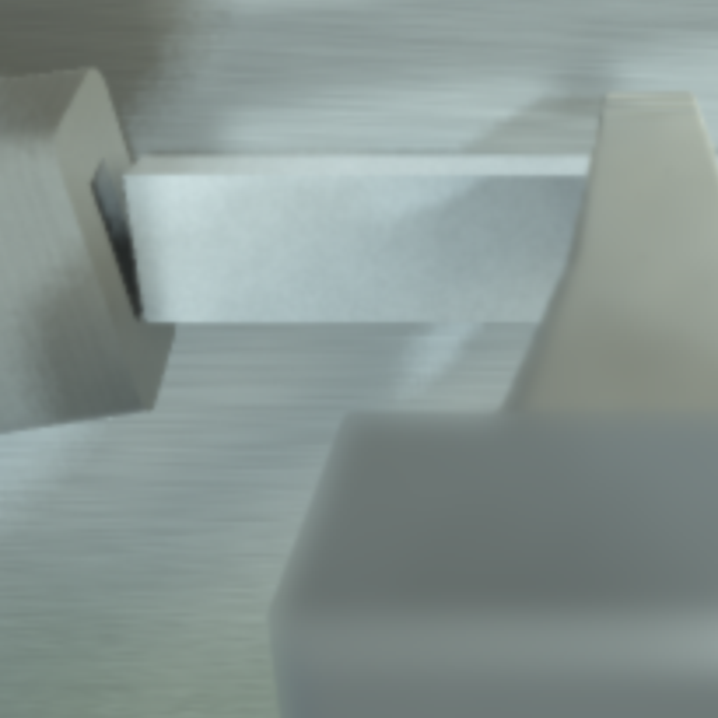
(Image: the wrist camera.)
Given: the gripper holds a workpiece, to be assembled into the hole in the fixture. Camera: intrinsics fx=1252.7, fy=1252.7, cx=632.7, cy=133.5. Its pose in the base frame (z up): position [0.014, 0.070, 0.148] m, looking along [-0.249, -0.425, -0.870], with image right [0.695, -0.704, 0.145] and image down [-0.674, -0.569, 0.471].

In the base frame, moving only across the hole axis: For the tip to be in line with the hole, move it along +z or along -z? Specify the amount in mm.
1.5 mm -z
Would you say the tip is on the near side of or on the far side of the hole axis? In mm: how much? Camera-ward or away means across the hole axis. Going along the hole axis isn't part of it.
1.6 mm to the near side
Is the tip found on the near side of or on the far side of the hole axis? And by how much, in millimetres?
1.6 mm to the near side
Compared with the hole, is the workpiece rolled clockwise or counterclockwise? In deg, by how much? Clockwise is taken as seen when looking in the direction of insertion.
9° clockwise
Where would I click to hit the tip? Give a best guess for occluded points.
[142, 239]
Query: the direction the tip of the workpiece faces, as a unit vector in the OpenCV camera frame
[-1.00, 0.00, 0.00]
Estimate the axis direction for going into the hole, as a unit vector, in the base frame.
[-0.76, 0.65, 0.00]
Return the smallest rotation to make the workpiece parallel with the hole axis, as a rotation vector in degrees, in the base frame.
[5, 6, 5]
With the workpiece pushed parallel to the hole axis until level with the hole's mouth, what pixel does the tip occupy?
[116, 243]
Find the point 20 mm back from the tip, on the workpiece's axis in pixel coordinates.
[322, 239]
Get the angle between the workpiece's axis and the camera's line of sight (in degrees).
69
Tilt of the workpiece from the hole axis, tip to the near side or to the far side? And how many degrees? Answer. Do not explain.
5° to the far side
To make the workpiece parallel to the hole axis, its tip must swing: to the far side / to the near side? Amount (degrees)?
5° to the near side
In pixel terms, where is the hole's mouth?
[120, 240]
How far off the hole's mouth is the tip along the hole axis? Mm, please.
2.8 mm
